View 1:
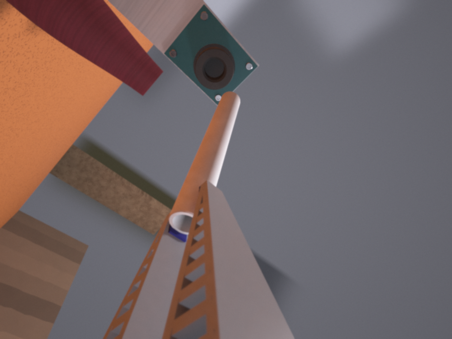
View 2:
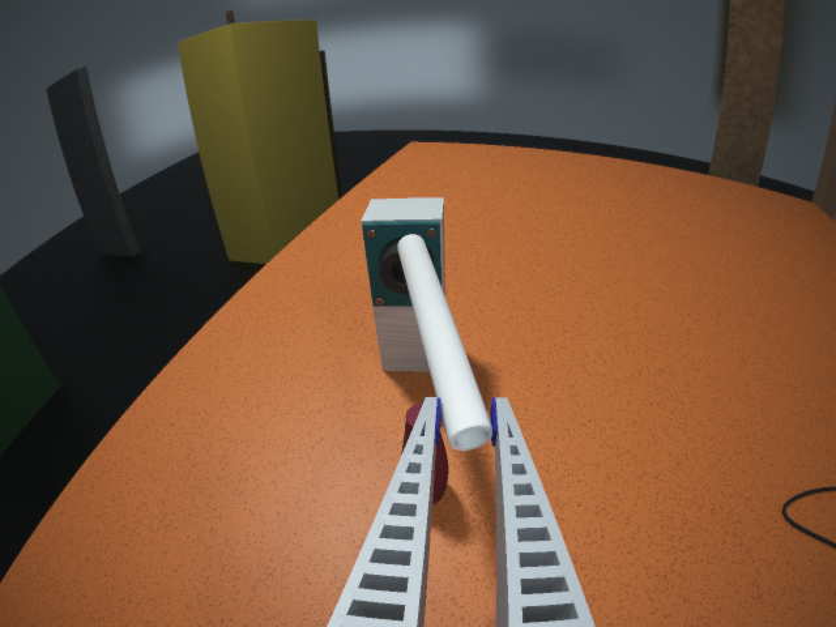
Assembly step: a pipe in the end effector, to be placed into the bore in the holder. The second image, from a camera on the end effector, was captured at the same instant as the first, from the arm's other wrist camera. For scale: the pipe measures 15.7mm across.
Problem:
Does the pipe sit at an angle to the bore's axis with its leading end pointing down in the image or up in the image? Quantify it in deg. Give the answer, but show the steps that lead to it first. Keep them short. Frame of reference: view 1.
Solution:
Leading end at [230, 100]
50 mm back along its center line: [219, 132]
If it were straight, that would be at [235, 123]
The difference has a component of 9.9 px down in the image
At about 1.46 px/mm, that's 9.9 / 1.46 = 6.8 mm
Its back end leans asin(6.8 / 50) = 8° that way, so its leading end points up in the image
Answer: Up, 8°
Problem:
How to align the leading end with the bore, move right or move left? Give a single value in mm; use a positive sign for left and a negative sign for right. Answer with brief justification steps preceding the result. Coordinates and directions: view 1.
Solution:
Leading end at [230, 100], bore at [214, 70]
Gap along the axis ≈ 10.2 mm
Pushed straight in, it lands at [229, 97]
Its miss has a component of 14.9 px right
Scale that way ≈ 1.22 px/mm
Offset = 14.9 / 1.22 = 12.2 mm
Answer: 12.2
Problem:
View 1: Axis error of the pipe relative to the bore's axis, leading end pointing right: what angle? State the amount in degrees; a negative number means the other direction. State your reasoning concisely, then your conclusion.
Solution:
Leading end at [230, 100]
50 mm back along its center line: [219, 132]
If it were straight, that would be at [235, 123]
The difference has a component of 16.7 px left
At about 1.54 px/mm, that's 16.7 / 1.54 = 10.8 mm
Its back end leans asin(10.8 / 50) = 12° that way, so its leading end points right
Answer: 12
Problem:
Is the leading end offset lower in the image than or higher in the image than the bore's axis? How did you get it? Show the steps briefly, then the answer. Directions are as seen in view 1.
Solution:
Leading end at [230, 100], bore at [214, 70]
Gap along the axis ≈ 10.2 mm
Pushed straight in, it lands at [229, 97]
Its miss has a component of 27.6 px down in the image
Scale that way ≈ 1.26 px/mm
Offset = 27.6 / 1.26 = 21.9 mm
Answer: Lower
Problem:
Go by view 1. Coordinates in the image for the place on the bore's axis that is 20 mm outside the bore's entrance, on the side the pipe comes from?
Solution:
[215, 75]
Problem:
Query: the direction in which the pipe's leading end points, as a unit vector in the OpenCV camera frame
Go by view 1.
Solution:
[0.16, -0.62, 0.77]
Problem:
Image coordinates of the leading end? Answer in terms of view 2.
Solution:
[411, 246]
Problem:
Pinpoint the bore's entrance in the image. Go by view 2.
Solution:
[404, 273]
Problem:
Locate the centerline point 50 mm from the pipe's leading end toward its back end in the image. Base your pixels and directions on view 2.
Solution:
[428, 300]
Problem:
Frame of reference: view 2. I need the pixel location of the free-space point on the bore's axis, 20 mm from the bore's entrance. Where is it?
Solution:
[400, 292]
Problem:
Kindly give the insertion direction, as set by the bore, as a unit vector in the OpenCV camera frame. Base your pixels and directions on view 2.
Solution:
[0.08, -0.60, 0.79]
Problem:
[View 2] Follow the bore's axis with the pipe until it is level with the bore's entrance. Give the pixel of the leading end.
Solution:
[413, 238]
